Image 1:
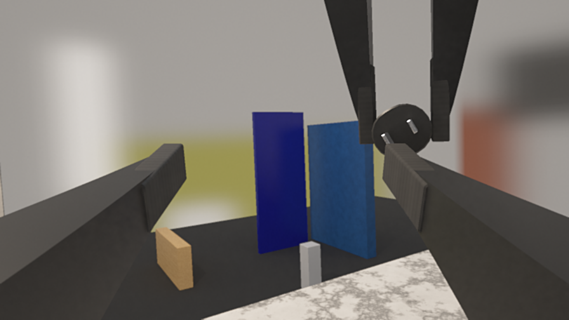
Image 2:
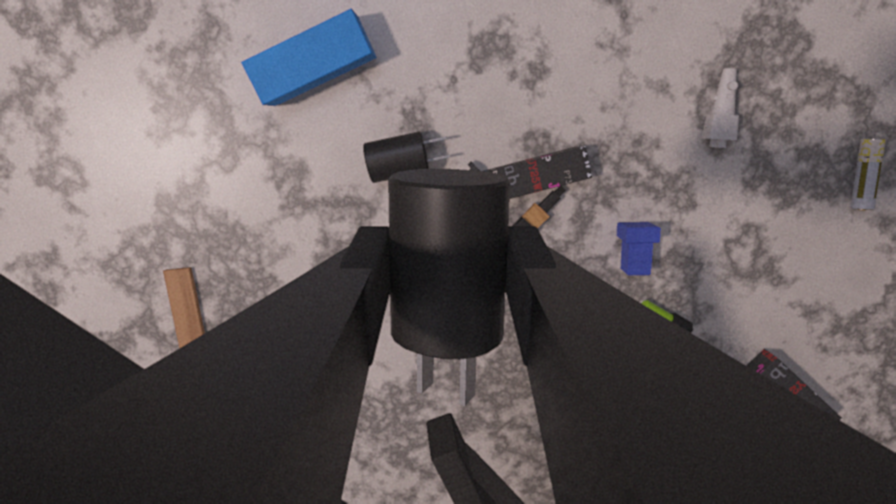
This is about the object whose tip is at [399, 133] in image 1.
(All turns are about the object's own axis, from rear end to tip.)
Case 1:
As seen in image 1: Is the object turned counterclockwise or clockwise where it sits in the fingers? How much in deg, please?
Counterclockwise, 28°
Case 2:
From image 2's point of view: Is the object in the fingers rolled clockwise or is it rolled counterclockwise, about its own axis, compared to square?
Clockwise
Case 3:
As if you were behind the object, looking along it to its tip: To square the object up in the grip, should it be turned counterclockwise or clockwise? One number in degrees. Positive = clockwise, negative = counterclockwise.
-28
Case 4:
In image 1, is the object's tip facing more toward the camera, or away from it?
Toward
